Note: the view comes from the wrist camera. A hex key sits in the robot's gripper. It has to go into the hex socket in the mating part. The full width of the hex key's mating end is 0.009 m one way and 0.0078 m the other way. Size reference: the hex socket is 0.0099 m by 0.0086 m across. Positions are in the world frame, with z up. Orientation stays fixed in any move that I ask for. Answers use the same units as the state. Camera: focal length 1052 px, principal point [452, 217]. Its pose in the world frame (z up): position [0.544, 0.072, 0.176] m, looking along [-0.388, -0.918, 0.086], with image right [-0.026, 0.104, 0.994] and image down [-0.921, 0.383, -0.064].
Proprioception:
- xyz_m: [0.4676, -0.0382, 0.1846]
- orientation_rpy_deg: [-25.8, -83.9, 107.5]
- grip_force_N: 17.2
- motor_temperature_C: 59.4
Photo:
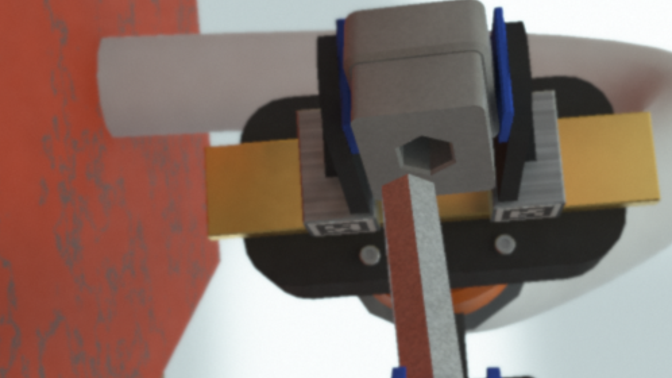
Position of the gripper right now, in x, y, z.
[0.4676, -0.0382, 0.1846]
